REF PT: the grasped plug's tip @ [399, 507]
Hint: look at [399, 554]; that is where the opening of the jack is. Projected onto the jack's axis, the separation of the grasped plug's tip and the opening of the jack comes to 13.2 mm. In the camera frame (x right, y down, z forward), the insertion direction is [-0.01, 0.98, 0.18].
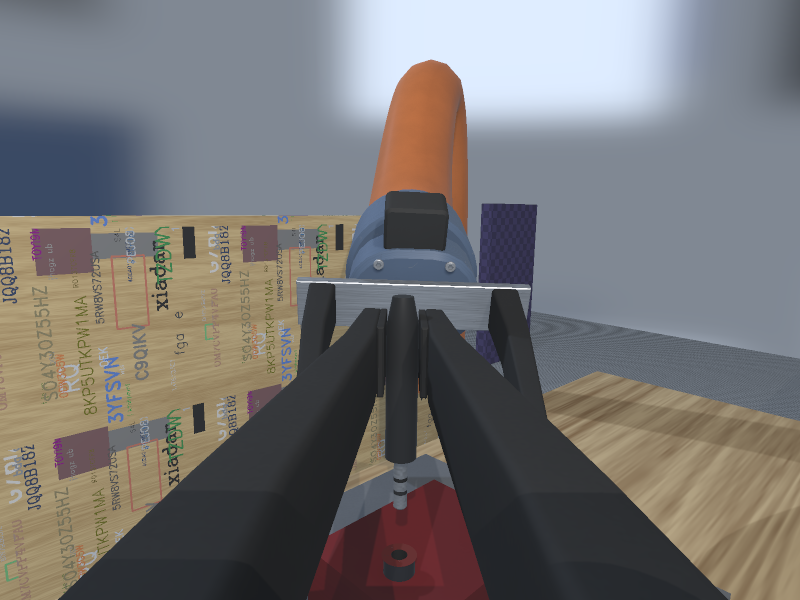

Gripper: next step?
Shift the grasped plug 0.6 mm closer to the camera. Then push it straight in.
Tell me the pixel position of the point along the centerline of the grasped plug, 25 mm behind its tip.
[401, 415]
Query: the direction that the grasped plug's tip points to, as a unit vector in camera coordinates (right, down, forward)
[-0.01, 0.99, 0.17]
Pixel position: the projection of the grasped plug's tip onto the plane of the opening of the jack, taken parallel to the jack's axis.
[399, 553]
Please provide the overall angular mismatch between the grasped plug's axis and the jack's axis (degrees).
0.5
